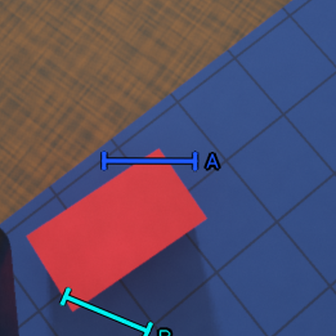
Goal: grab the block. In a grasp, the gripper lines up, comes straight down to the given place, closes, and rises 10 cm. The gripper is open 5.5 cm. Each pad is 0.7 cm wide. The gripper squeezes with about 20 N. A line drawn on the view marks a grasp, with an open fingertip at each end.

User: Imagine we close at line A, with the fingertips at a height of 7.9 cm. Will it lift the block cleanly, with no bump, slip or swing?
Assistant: No
